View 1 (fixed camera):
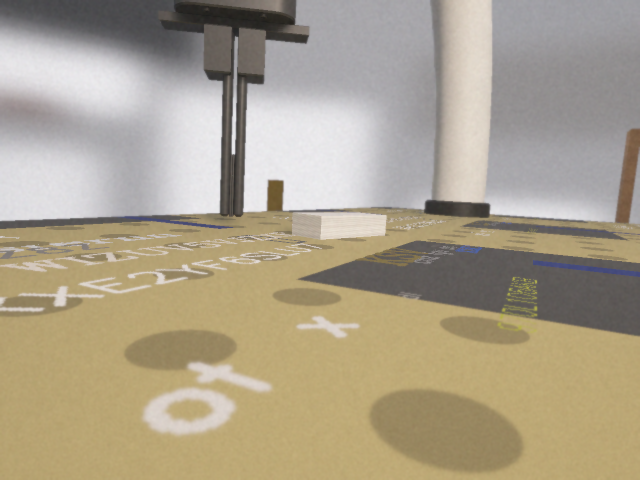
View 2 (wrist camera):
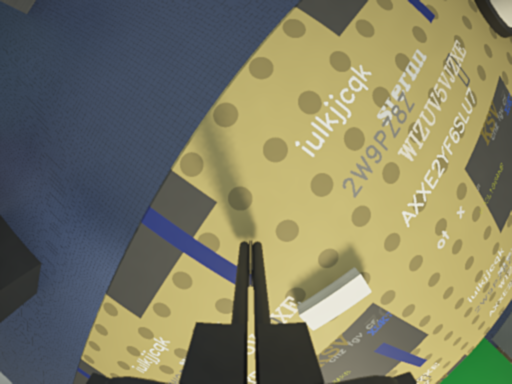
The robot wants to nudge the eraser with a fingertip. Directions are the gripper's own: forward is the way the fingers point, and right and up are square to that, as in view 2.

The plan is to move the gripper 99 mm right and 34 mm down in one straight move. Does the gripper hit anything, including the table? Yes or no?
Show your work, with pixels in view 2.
Path of the gripper's tip: [250, 248] to [371, 280]
Height above the table: 5 mm to 5 mm
After 73 mm, a finger hits the eraser at [349, 282].
Answer: Yes
